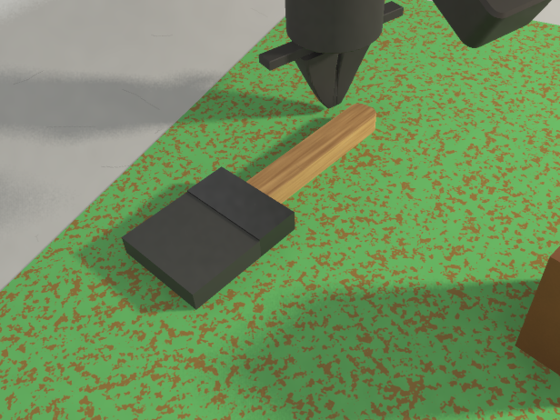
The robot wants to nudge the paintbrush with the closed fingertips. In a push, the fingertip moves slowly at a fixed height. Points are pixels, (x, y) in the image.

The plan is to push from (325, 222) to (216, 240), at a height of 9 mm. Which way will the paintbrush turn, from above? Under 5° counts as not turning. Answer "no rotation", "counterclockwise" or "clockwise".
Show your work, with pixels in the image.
In the image, it goes mostly left.
The center of mass is at (250, 202).
The push's line passes below the center of mass.
Pushing left, below the center of mass, turns it clockwise.
Answer: clockwise
